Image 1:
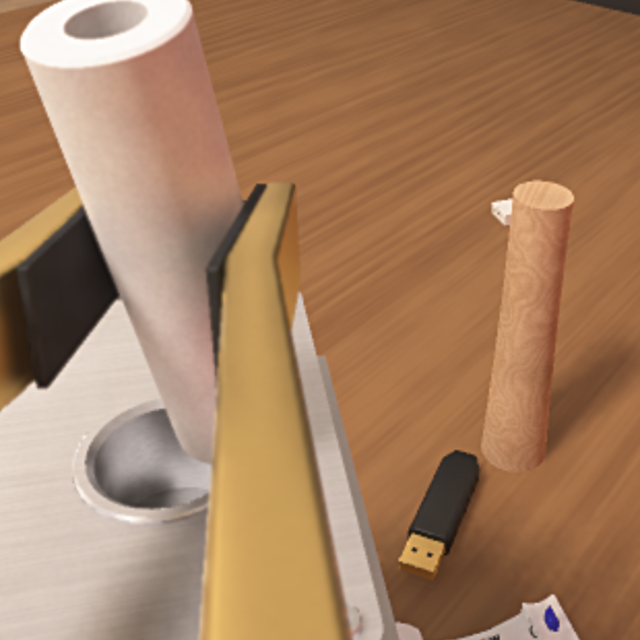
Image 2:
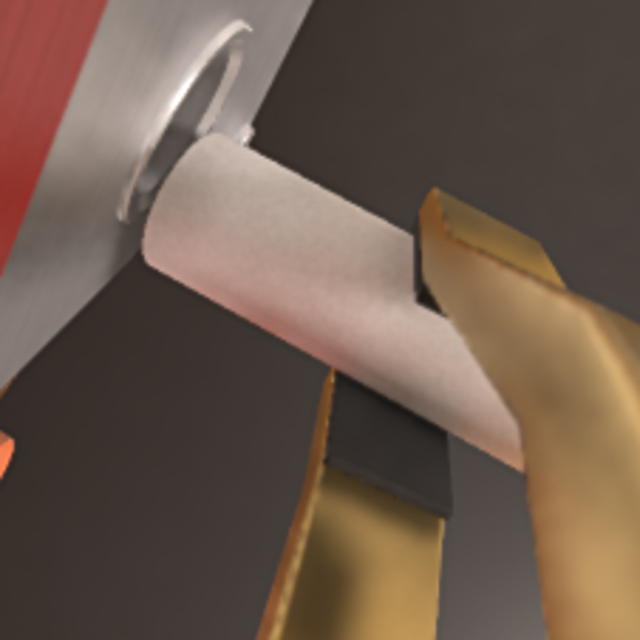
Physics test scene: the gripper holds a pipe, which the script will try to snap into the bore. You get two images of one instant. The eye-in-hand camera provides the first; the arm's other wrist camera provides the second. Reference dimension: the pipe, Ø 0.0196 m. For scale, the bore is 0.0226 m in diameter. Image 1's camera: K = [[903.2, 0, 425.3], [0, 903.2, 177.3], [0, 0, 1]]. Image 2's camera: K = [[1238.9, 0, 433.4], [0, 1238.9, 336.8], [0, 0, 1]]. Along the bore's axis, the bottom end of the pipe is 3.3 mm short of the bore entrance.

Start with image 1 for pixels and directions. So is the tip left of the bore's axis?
No

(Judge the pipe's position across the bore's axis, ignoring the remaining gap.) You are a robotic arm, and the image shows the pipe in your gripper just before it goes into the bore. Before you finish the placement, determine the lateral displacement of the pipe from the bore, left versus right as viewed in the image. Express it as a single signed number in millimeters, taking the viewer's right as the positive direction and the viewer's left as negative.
+11 mm

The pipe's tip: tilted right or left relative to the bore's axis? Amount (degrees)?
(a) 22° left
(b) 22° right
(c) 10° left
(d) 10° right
d

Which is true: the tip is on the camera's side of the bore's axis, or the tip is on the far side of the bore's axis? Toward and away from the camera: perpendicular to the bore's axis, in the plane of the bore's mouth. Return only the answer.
Far side

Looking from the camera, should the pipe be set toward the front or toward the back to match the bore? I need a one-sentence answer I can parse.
It should be set toward the front.

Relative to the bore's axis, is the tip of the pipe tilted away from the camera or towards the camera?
Away

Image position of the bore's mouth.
(166, 448)

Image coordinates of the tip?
(235, 414)

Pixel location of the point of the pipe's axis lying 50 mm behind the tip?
(156, 174)

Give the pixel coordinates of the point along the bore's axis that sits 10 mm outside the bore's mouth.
(161, 401)

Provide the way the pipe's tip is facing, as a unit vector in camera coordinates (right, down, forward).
[0.08, 0.79, 0.61]

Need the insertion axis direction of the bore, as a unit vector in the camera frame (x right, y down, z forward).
[-0.05, 0.89, 0.46]

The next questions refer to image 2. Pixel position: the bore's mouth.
(190, 126)

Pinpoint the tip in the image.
(187, 200)

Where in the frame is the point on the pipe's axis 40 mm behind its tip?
(452, 344)

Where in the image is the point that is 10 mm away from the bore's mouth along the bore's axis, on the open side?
(258, 169)

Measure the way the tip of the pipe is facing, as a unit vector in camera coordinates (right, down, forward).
[-0.87, -0.47, 0.14]

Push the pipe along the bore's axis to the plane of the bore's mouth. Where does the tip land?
(166, 187)

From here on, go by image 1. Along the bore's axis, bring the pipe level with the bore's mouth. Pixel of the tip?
(236, 429)
